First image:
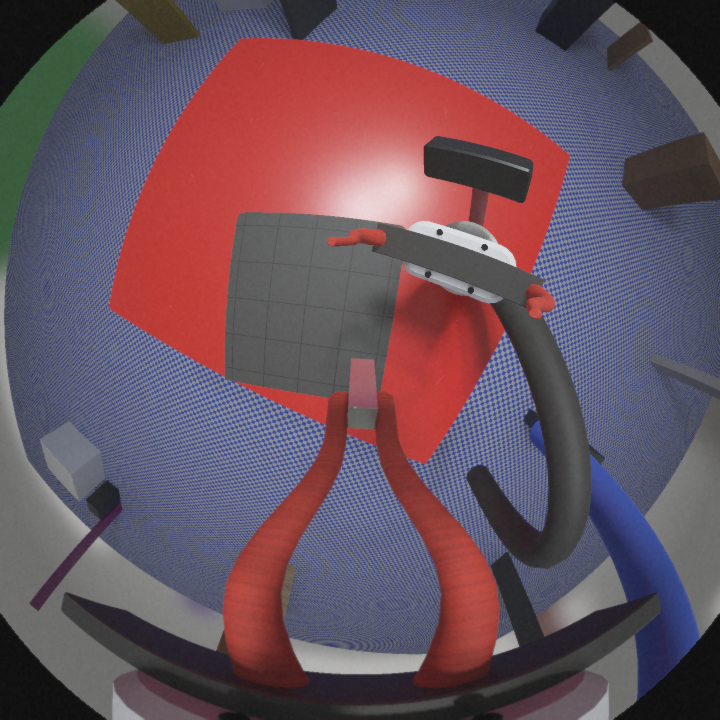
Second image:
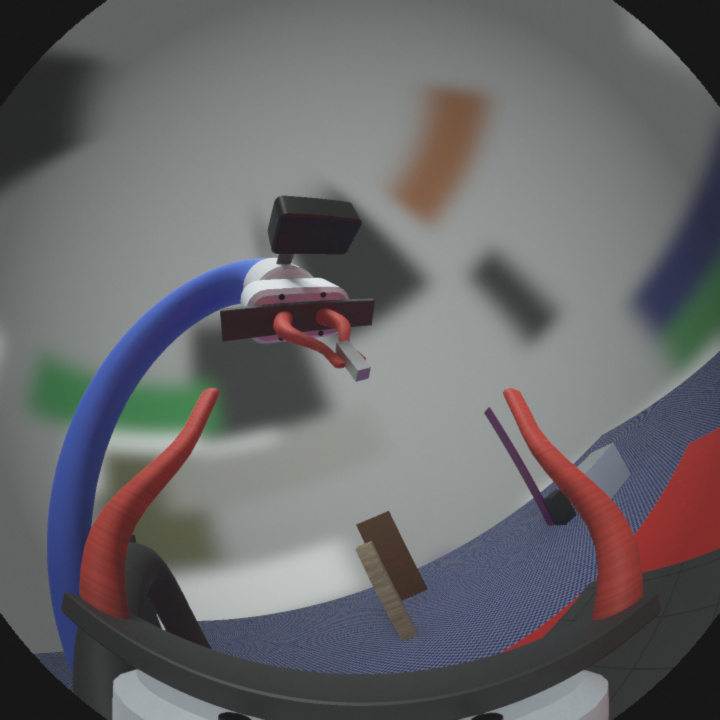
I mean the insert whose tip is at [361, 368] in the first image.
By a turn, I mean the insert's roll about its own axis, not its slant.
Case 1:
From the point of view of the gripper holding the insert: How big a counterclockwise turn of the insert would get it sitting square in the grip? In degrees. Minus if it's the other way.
4
